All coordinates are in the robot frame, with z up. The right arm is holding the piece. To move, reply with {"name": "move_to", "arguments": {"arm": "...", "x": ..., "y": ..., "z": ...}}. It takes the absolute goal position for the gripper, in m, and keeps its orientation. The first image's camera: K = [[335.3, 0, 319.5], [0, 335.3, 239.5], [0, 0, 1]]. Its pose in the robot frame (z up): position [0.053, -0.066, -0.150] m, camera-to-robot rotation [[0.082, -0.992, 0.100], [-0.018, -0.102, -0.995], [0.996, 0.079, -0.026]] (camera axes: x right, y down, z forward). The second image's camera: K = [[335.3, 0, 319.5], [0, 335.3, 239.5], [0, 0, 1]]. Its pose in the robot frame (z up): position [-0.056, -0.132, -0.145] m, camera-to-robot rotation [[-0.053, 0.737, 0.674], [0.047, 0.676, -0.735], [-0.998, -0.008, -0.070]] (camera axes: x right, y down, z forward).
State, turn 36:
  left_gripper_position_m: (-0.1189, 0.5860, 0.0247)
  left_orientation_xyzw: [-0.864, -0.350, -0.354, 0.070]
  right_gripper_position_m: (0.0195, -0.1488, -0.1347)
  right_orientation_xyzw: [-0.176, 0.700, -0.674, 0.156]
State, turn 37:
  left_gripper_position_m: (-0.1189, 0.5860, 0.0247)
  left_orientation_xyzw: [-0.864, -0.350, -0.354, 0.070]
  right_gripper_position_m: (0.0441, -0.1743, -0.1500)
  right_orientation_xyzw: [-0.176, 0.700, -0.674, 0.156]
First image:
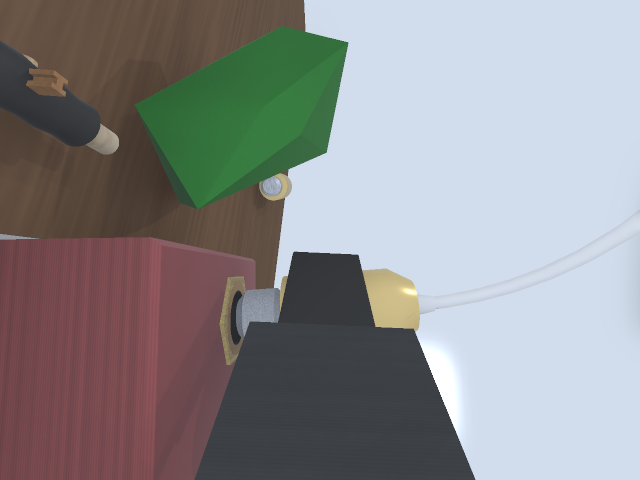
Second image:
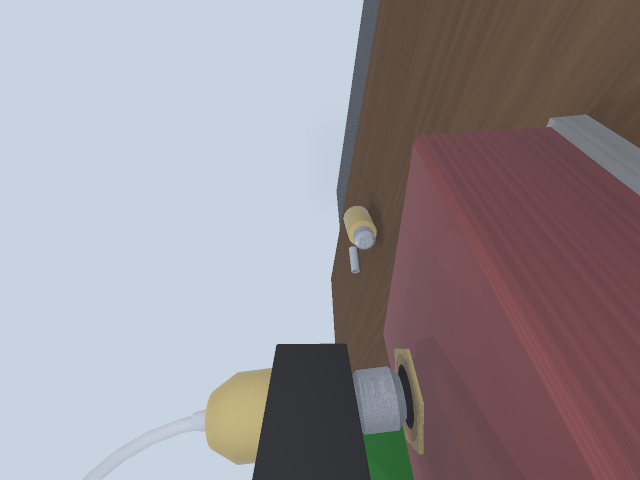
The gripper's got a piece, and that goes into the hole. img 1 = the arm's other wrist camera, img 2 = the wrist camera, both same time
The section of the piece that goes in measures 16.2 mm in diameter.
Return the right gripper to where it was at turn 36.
{"name": "move_to", "arguments": {"arm": "right", "x": 0.0195, "y": -0.1488, "z": -0.1347}}
